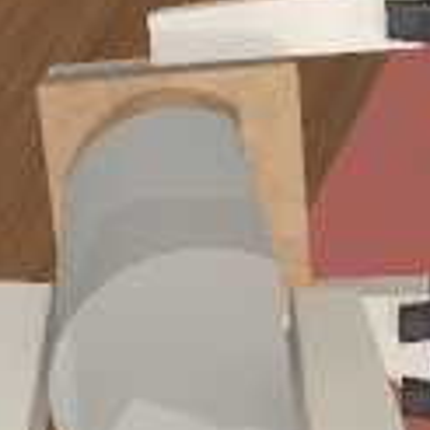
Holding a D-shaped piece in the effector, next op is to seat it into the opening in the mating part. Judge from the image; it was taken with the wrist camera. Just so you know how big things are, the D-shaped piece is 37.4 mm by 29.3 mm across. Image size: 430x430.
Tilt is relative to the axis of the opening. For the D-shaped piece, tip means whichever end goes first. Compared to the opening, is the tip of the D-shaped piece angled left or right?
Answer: Left.
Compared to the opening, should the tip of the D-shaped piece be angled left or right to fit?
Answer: Right.
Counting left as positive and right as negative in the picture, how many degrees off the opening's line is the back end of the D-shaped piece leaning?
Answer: -3°
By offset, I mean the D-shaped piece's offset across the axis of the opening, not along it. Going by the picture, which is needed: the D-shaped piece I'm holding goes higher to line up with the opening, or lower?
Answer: lower
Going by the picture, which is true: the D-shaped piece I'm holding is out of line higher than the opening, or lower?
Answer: higher
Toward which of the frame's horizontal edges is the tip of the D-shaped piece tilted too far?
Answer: Toward the top edge
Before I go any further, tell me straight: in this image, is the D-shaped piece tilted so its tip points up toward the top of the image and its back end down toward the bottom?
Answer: Yes
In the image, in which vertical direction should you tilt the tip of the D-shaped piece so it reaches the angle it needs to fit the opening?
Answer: Down
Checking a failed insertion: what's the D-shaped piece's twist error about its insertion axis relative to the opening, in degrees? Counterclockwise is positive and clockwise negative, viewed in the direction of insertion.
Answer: 3°
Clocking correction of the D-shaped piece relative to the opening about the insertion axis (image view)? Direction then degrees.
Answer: CW 3 deg
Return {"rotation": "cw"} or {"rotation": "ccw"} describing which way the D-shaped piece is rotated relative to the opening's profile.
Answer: {"rotation": "ccw"}
